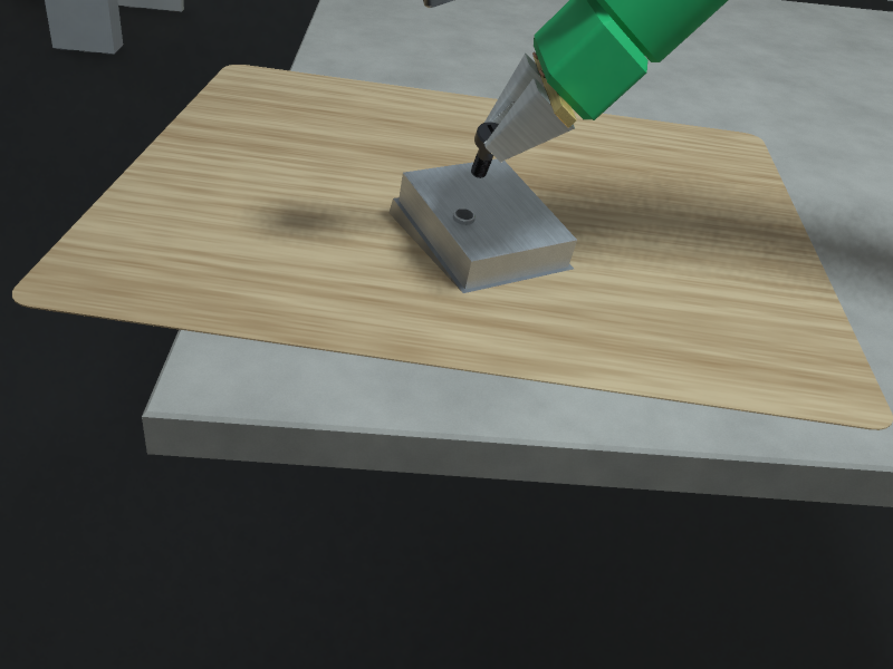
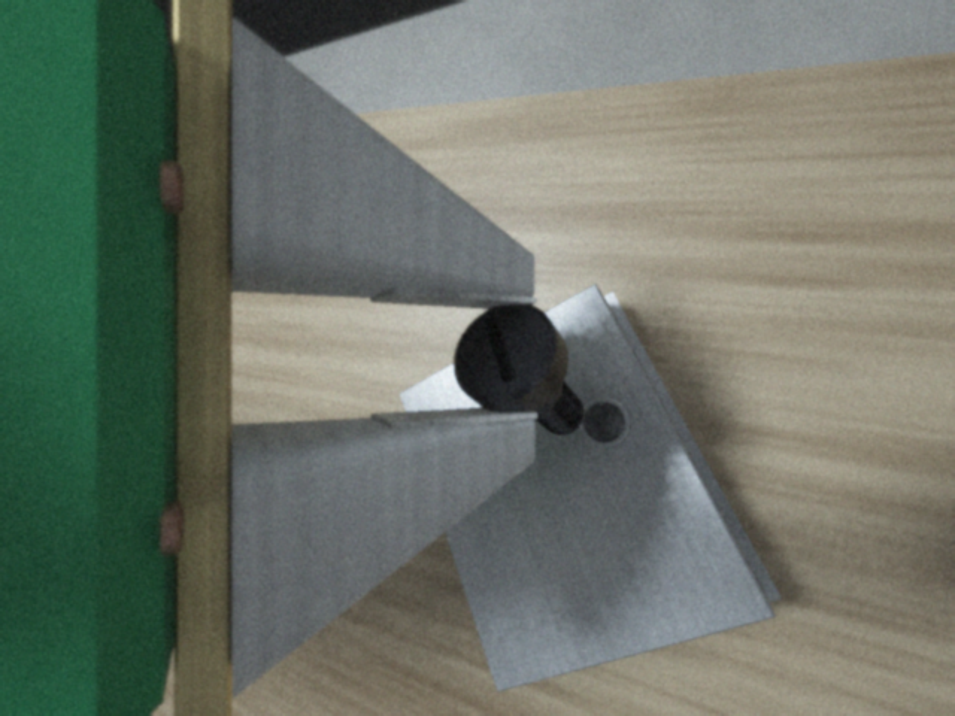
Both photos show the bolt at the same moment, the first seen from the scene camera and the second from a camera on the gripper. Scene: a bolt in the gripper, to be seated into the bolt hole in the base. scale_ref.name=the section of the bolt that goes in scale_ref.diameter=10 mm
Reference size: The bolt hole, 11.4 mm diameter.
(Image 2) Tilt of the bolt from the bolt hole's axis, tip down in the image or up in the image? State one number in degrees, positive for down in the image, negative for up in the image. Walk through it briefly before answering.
Tip at [563, 414]
30 mm back along its center line: [508, 357]
If it were straight, that would be at [514, 403]
The difference has a component of 47.6 px up in the image
At about 5.93 px/mm, that's 47.6 / 5.93 = 8.0 mm
Its rear end leans asin(8.0 / 30) = 15° that way, so its tip points down in the image
=> 15

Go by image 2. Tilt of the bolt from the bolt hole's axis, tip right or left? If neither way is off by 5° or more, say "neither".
neither

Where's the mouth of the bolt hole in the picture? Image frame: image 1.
[464, 214]

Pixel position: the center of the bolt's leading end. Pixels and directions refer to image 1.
[478, 172]

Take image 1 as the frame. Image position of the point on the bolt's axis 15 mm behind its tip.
[485, 155]

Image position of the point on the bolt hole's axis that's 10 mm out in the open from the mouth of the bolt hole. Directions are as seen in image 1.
[467, 201]

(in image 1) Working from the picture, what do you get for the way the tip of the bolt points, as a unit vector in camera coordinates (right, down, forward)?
[-0.22, 0.50, 0.84]

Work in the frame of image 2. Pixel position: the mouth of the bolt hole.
[603, 422]

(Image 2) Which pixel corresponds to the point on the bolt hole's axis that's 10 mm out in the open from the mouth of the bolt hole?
[596, 420]

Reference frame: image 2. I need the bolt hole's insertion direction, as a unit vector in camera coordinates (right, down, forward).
[0.43, 0.17, 0.88]

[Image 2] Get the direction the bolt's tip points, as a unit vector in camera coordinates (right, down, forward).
[0.46, 0.42, 0.78]

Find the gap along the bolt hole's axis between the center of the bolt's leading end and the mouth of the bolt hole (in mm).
31.4 mm

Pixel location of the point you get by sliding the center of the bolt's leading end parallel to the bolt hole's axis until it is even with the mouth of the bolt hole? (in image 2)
[593, 421]

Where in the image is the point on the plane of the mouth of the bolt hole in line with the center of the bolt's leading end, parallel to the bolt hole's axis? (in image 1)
[469, 214]

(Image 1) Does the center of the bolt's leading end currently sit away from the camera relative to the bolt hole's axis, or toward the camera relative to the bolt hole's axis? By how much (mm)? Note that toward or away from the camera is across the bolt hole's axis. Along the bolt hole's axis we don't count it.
away, 0.5 mm

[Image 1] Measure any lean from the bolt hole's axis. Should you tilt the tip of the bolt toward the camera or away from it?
toward

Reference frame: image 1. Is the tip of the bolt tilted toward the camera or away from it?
away
